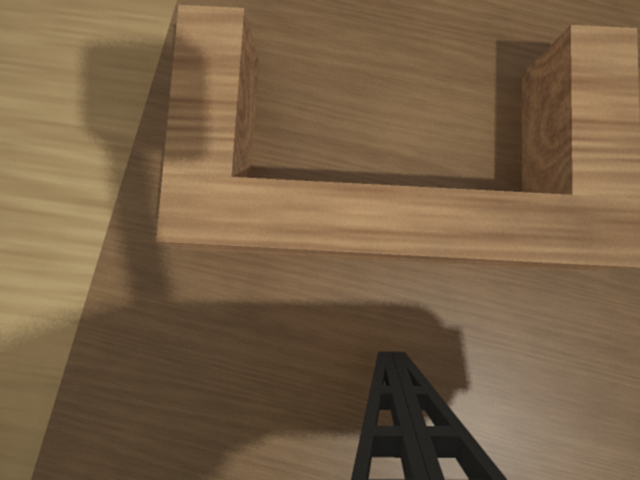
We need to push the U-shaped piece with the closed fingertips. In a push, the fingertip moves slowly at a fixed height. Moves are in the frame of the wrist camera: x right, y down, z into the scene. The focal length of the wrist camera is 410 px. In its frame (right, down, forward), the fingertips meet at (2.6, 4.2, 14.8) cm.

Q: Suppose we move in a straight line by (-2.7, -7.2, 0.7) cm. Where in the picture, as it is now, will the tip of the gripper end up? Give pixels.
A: (316, 161)

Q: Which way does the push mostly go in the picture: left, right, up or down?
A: up

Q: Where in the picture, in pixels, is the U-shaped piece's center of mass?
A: (393, 179)

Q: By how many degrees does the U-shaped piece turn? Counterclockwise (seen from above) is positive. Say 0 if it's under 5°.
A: -21

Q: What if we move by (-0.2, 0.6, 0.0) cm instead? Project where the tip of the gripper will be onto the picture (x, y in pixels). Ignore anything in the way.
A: (386, 373)

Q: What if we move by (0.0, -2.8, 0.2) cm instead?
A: (389, 278)

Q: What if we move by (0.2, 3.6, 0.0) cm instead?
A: (396, 458)

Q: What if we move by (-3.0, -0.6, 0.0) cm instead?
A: (307, 341)
